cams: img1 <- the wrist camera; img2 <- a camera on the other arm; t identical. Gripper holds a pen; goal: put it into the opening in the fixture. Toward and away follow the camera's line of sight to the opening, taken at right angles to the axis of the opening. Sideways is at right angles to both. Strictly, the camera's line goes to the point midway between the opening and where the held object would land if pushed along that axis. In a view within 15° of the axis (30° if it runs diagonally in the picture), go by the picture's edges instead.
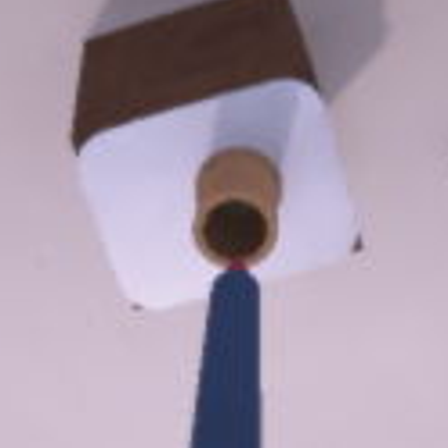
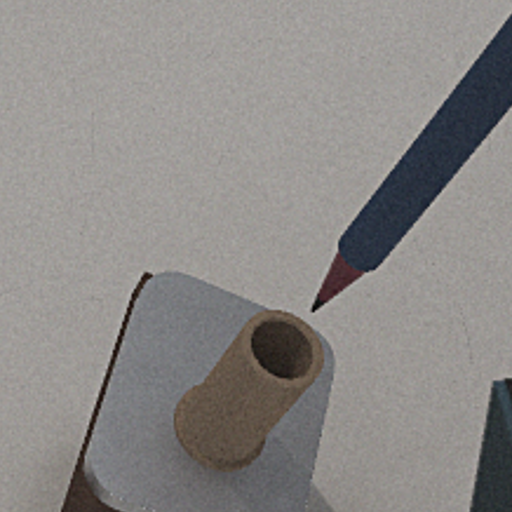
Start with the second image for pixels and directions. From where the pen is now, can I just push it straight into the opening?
Yes. It's lined up and straight, so guide it straight in.
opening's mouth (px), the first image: [235, 230]
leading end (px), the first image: [238, 254]
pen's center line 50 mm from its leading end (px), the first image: [232, 344]
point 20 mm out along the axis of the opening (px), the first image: [233, 256]
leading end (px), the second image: [312, 310]
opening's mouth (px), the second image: [283, 348]
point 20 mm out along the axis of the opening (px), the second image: [319, 303]
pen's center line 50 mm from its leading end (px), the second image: [418, 177]
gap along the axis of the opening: 18.2 mm
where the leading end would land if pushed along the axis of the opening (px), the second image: [280, 350]
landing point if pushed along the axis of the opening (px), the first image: [239, 231]
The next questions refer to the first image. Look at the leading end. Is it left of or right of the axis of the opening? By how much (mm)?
right, 1.1 mm
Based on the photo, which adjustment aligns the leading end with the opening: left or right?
left
